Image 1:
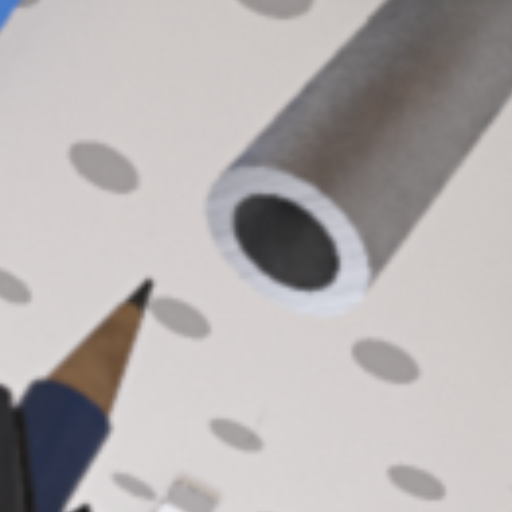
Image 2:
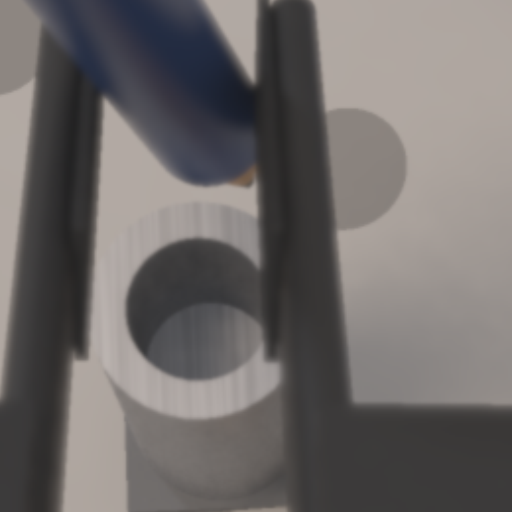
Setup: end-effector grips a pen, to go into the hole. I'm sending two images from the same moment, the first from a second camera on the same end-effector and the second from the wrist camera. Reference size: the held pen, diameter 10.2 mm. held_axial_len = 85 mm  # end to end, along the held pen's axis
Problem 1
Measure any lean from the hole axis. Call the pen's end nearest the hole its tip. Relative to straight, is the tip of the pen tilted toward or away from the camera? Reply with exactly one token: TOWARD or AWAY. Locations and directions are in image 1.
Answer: TOWARD
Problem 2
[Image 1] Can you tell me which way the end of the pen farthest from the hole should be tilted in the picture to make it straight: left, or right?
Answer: Left
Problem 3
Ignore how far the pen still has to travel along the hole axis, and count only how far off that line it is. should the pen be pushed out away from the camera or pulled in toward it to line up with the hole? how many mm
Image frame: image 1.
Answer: pulled in toward the camera, 5.9 mm
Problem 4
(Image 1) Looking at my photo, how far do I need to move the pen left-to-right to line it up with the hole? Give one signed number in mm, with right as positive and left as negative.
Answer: +8.6 mm
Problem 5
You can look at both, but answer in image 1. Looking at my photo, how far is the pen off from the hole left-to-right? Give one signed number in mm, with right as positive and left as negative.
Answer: -8.6 mm
